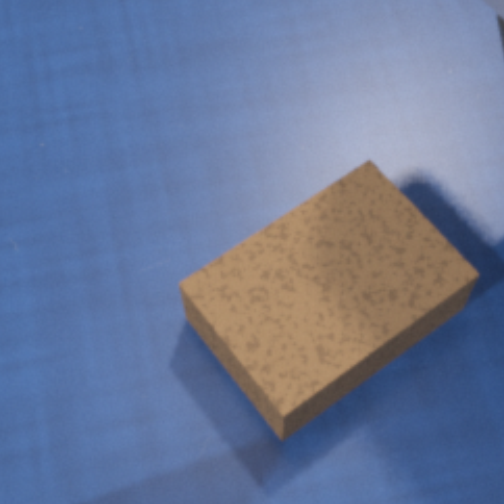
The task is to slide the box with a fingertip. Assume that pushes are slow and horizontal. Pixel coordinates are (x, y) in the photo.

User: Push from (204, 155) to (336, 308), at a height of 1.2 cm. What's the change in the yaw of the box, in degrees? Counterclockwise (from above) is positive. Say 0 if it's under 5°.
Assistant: 0
